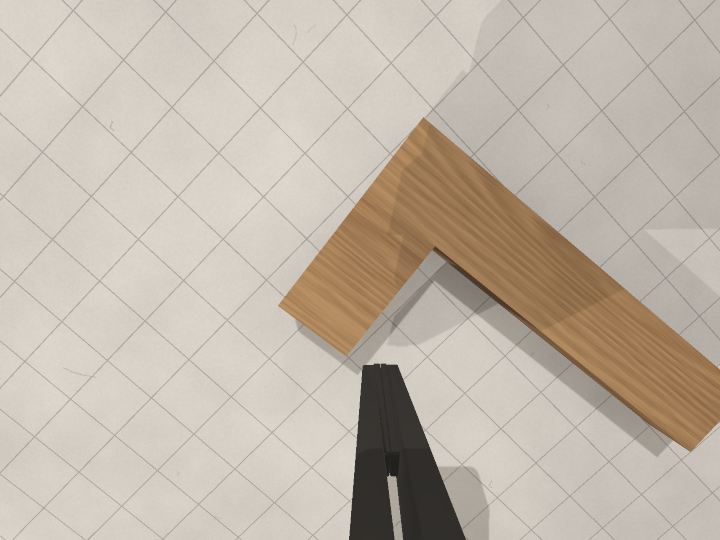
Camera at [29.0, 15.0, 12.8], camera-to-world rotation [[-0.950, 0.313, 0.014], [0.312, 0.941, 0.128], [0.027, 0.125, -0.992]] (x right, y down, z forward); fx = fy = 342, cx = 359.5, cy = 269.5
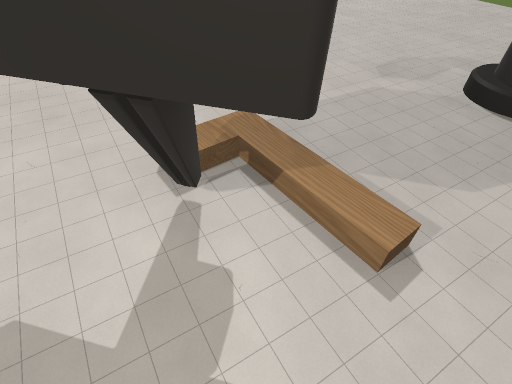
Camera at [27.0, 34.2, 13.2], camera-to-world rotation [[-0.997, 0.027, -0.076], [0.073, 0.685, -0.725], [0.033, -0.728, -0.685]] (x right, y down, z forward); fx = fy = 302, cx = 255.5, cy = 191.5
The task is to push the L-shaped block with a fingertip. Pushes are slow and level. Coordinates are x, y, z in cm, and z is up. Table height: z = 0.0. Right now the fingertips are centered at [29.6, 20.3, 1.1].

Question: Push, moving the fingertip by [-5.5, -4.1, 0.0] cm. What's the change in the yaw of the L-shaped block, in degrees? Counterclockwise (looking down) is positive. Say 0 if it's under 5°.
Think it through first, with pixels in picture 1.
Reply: The push goes from [379, 373] to [495, 215].
In picture 1, it goes mostly up.
The center of mass is at [505, 287].
The push's line passes left of the center of mass.
Pushing up, left of the center of mass, turns it clockwise.
Answer: -17

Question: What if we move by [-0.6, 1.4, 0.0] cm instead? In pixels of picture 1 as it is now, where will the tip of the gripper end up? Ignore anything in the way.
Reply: [406, 402]

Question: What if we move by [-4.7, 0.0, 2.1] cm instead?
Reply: [535, 352]

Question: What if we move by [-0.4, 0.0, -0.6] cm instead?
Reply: [387, 362]
